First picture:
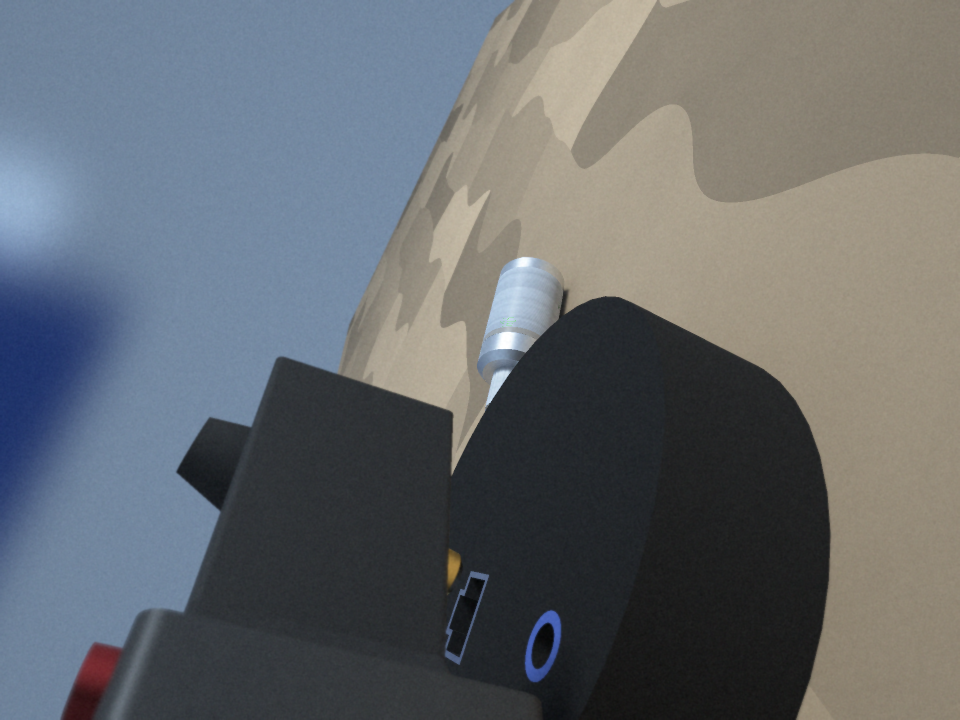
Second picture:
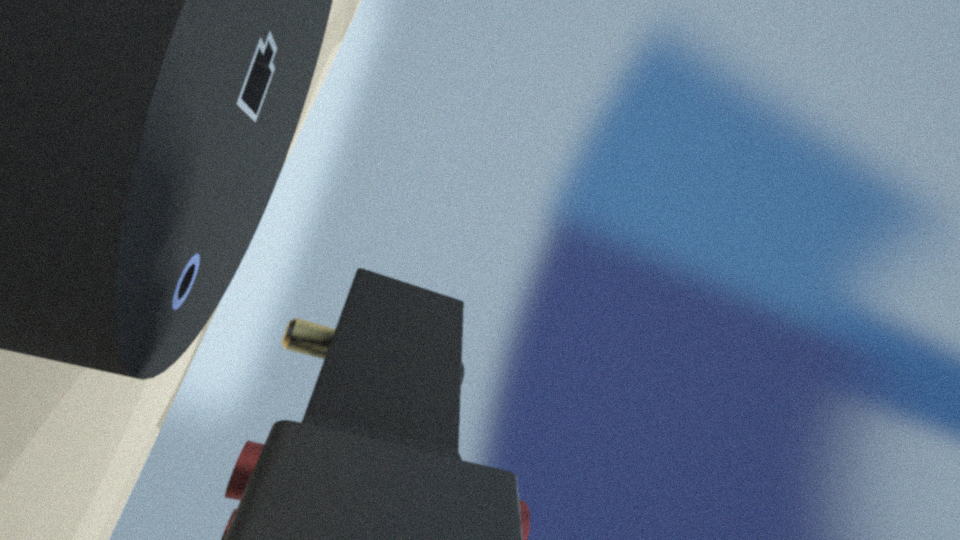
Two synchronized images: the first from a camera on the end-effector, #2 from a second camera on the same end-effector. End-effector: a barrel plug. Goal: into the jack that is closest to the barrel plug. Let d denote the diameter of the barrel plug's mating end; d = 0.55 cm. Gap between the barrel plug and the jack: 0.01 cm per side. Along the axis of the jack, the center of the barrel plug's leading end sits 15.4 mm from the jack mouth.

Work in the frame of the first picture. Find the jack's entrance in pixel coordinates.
(542, 645)
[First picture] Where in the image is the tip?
(453, 578)
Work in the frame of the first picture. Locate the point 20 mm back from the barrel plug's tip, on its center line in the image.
(301, 499)
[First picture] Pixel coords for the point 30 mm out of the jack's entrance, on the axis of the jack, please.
(319, 564)
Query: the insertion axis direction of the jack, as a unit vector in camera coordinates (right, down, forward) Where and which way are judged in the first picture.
[0.88, 0.40, 0.23]
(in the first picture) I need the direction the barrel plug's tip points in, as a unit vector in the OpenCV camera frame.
[0.84, 0.50, 0.22]
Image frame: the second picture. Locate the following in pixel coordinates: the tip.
(285, 332)
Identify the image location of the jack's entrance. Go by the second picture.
(186, 281)
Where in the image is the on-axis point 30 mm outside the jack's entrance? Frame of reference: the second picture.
(380, 337)
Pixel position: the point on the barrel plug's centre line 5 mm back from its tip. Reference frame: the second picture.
(315, 339)
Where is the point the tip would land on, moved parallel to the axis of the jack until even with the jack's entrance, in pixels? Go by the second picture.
(184, 304)
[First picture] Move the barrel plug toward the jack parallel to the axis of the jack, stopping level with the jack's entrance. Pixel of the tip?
(567, 620)
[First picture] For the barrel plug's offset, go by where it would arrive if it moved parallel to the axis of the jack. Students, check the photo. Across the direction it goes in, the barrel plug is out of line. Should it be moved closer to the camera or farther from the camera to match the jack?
Farther
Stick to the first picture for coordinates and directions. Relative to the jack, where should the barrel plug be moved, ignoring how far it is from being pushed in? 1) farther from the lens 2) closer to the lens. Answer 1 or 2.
1
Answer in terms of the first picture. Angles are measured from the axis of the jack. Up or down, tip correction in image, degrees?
Up 5.9°
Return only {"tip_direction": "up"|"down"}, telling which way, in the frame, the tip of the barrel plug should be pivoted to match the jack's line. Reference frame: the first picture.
{"tip_direction": "up"}
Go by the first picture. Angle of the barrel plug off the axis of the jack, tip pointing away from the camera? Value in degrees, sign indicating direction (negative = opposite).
1.3
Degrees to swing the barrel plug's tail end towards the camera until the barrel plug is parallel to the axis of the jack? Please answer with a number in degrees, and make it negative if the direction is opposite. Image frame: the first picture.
-1.3
